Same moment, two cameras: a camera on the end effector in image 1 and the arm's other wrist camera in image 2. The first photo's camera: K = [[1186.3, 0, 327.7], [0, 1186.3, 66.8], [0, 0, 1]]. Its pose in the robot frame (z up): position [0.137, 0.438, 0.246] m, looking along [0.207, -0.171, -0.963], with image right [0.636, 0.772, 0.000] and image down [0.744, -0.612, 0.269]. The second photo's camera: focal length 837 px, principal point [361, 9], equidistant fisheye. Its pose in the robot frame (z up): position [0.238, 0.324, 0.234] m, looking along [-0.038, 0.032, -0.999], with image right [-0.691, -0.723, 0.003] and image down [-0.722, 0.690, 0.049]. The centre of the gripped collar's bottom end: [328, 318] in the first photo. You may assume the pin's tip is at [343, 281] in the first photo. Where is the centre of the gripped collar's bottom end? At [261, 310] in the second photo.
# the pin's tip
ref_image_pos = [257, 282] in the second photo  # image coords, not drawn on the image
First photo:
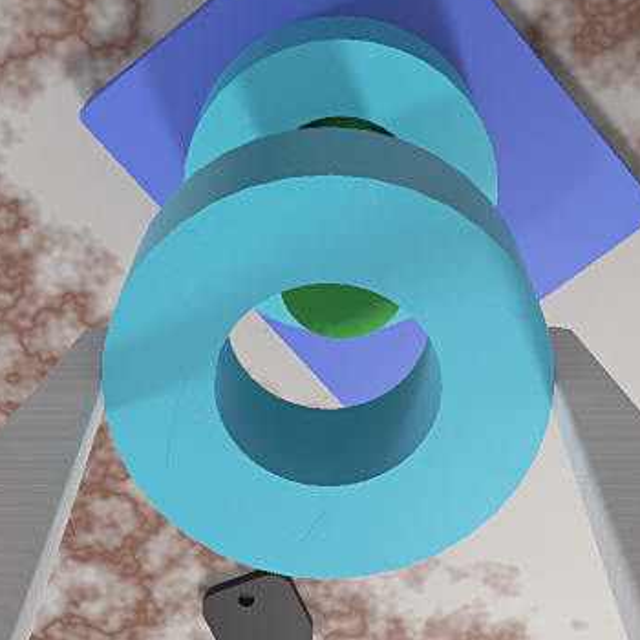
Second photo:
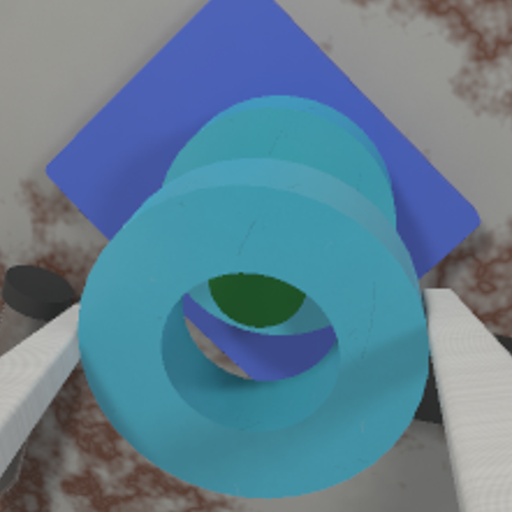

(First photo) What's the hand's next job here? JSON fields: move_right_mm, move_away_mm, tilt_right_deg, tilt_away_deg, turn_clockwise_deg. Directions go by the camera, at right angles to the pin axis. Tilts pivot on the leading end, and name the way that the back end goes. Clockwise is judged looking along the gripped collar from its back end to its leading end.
{"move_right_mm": 2.4, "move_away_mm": 0.6, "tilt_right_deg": 0, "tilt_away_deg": 0, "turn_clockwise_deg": 0}
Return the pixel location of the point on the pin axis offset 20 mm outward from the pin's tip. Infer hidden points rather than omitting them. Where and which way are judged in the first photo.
[344, 341]
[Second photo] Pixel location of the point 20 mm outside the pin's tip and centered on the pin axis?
[245, 320]
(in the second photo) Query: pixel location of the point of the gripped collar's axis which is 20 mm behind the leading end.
[249, 355]
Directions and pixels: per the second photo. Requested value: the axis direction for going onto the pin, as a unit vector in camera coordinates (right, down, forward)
[0.00, -0.05, 1.00]
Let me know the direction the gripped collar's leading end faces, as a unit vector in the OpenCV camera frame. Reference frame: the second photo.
[-0.01, -0.05, 1.00]
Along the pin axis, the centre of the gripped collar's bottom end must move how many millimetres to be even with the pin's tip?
14.0 mm
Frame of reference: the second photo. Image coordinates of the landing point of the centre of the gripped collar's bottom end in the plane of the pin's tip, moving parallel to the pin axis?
[269, 285]
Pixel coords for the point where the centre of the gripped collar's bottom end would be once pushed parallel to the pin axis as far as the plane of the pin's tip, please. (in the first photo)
[328, 278]
